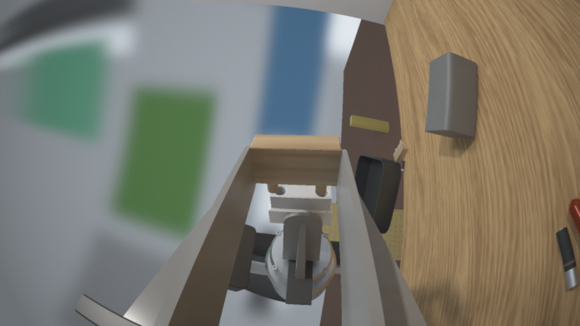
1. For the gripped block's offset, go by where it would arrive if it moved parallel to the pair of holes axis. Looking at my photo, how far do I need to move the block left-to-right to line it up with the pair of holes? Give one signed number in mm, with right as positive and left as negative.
+2.3 mm
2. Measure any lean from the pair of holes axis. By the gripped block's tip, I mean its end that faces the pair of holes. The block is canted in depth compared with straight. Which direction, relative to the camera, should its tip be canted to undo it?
Away from the camera
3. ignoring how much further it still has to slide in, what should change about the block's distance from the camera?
make it farther
